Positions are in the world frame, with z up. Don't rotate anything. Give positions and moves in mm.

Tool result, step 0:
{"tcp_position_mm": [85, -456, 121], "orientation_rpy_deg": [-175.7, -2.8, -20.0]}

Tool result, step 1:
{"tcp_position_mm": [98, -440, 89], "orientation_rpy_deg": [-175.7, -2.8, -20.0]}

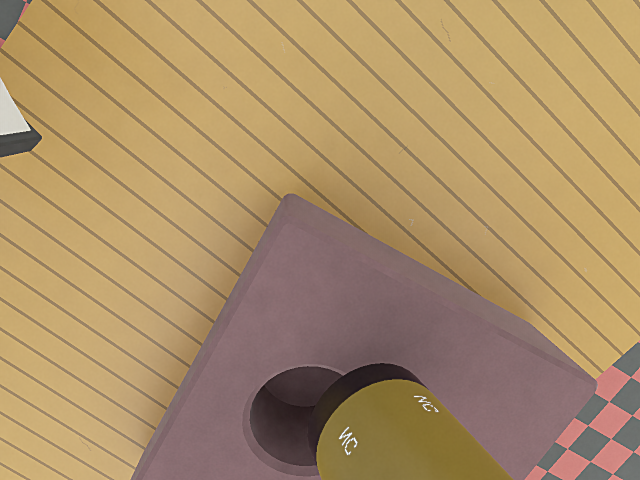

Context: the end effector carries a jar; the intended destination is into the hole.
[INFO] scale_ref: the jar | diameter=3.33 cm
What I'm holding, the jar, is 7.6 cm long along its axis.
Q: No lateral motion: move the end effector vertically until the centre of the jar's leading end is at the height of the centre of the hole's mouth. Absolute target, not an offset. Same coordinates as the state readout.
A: [98, -440, 75]

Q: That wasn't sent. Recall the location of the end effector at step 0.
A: [85, -456, 121]
